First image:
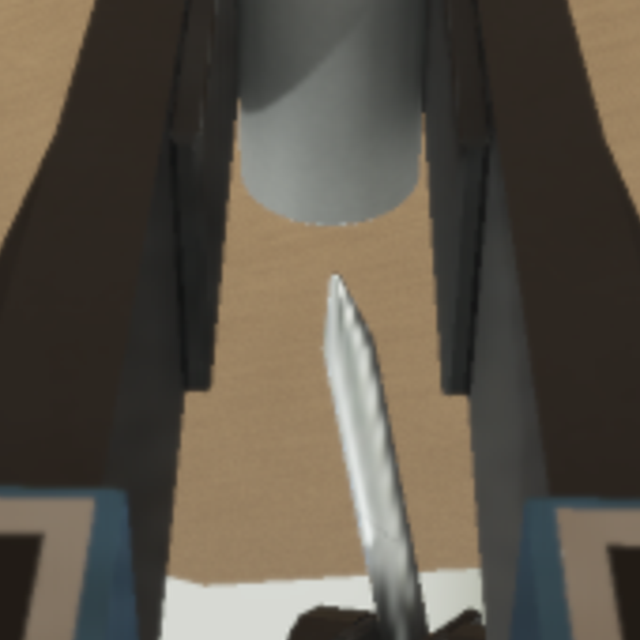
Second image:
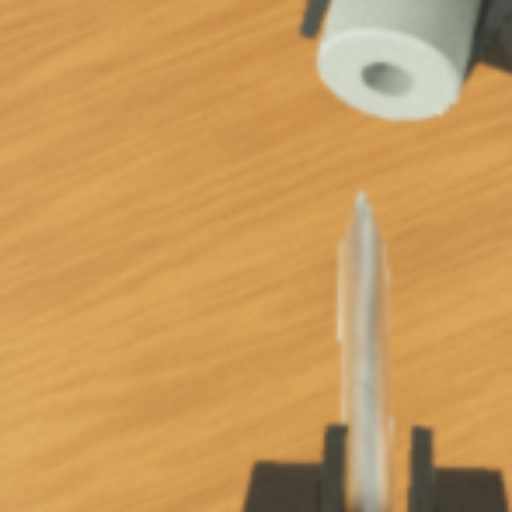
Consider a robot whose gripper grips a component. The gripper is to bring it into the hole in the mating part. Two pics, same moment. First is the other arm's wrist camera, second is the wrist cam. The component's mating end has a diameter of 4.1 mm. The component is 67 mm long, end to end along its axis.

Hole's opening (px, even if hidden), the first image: (330, 171)
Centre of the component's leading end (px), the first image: (335, 273)
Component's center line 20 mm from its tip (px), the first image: (378, 495)
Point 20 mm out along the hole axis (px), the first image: (328, 375)
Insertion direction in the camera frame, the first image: [0.00, -0.86, -0.51]
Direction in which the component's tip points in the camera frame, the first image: [-0.18, -0.94, -0.29]
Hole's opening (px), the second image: (387, 79)
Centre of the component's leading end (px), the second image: (361, 194)
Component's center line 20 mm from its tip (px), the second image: (366, 388)
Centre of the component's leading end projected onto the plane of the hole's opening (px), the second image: (387, 89)
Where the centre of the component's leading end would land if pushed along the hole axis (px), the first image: (336, 159)
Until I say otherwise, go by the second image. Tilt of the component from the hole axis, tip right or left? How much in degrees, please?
12° left
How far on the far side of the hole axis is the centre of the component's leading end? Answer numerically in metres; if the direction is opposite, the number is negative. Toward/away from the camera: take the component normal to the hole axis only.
0.001
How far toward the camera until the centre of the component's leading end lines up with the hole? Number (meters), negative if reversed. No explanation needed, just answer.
0.001
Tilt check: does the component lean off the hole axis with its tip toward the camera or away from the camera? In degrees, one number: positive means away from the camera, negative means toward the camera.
12
